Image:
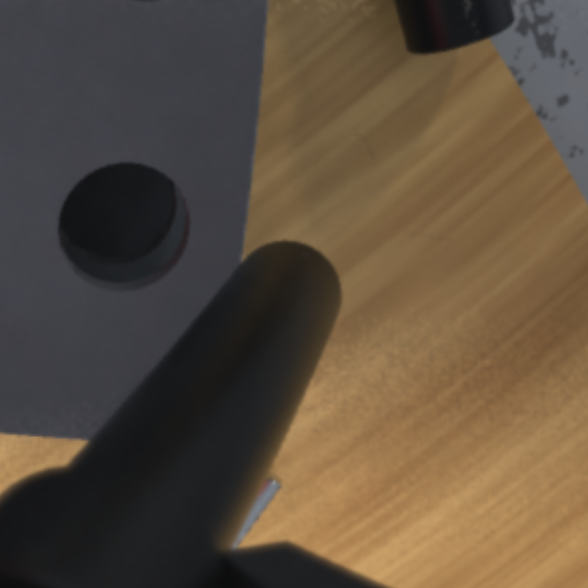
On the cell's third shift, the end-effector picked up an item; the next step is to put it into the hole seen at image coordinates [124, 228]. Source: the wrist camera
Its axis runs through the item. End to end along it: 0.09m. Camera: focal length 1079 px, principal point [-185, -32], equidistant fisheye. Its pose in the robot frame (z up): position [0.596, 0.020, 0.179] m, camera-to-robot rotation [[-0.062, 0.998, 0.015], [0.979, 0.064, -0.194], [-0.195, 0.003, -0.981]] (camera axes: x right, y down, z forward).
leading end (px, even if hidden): [288, 292]
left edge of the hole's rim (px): [57, 227]
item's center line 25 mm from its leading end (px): [250, 355]
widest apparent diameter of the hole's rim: 134 px
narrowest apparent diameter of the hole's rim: 126 px
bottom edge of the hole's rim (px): [120, 291]

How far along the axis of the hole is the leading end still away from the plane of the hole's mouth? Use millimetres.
Hard to tell from nearly end-on: about 2 to 19 mm. A side view would help.
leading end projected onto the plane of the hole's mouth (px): [269, 267]
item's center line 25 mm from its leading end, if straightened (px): [337, 357]

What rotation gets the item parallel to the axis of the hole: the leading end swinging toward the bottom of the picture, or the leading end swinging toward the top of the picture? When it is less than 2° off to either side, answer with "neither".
neither

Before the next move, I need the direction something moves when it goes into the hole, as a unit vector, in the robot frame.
[0.00, 0.00, -1.00]

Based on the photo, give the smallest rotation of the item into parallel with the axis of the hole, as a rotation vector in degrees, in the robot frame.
[-23, -2, 0]

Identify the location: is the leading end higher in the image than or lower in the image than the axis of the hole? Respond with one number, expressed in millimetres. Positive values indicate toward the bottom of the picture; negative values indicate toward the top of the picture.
6

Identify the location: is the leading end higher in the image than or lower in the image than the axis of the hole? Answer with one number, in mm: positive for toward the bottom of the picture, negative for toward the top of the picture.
6

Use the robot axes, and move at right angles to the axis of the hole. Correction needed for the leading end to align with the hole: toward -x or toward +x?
-x

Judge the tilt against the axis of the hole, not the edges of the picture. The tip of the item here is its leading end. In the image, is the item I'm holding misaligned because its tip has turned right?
Yes

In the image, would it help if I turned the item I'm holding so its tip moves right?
No

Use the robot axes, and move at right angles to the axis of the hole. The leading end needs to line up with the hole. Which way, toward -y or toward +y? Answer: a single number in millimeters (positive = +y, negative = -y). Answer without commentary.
-22
